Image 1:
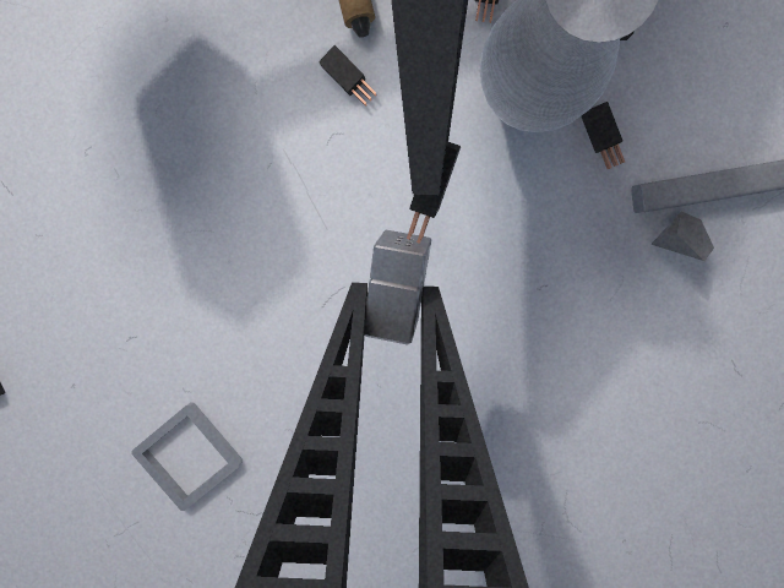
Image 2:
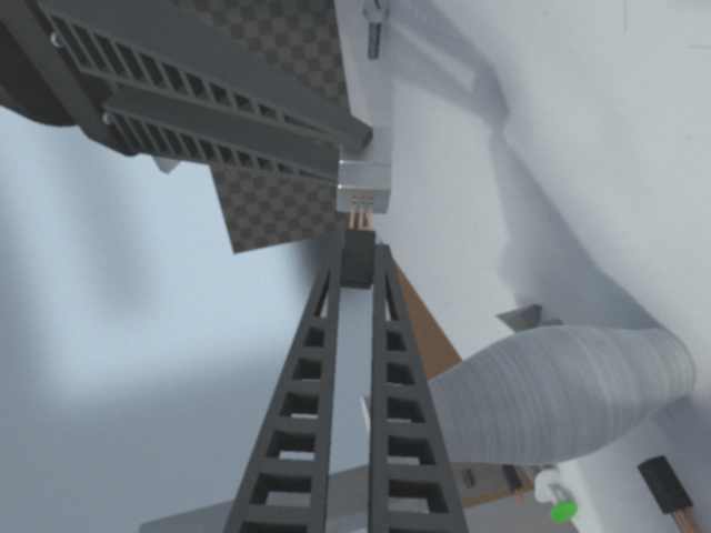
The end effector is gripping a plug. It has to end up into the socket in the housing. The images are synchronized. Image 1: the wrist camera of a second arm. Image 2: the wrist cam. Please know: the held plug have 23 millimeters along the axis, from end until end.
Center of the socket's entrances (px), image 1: [404, 241]
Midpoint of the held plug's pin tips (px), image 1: [415, 237]
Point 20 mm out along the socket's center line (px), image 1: [416, 157]
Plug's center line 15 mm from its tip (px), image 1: [435, 177]
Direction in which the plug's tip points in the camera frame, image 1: [-0.29, 0.86, 0.42]
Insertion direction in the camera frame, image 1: [-0.13, 0.91, 0.38]
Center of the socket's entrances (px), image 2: [363, 201]
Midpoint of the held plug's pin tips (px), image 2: [361, 210]
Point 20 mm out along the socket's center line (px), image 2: [361, 262]
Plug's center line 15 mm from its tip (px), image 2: [358, 258]
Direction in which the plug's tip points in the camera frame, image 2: [0.07, -0.94, 0.32]
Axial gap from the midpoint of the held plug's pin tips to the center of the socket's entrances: 1.4 mm
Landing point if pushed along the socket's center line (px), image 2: [361, 206]
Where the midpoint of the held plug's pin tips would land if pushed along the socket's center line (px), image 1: [414, 243]
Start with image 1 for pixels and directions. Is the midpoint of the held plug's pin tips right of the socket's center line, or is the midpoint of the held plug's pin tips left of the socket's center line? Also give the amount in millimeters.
Right, 2.4 mm
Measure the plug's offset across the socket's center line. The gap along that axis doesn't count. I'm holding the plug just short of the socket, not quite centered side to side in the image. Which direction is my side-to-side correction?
Leftward.
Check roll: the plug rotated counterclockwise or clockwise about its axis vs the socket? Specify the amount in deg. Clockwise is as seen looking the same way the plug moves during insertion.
Clockwise, 2 degrees
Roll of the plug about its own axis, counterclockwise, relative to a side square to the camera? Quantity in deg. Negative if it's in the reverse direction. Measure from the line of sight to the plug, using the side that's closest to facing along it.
-4
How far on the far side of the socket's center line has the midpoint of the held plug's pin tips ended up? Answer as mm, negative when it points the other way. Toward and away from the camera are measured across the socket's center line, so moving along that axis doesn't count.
-0.5
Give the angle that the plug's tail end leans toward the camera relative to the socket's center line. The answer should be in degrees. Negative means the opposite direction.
2
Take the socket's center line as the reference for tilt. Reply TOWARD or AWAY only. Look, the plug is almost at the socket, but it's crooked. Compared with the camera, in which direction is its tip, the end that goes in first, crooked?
AWAY
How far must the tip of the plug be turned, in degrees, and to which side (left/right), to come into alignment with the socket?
9 degrees, right
